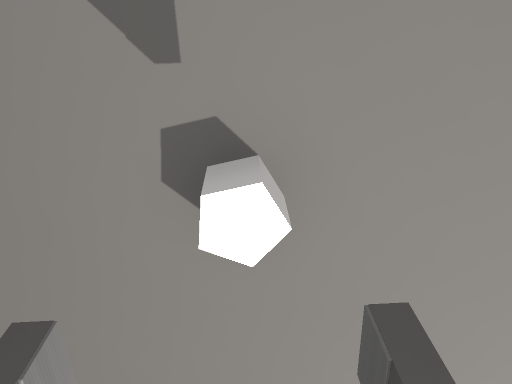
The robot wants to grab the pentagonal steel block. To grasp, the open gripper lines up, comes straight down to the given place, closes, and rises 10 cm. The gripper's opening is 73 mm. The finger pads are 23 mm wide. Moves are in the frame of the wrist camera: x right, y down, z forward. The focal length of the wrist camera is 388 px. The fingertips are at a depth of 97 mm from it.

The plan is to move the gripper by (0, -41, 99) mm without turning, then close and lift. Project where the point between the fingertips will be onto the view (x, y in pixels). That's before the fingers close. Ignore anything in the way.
(236, 188)

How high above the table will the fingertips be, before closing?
5 mm

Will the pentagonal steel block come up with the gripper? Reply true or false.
true

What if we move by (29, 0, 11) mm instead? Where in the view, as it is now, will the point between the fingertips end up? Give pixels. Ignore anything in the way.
(324, 332)
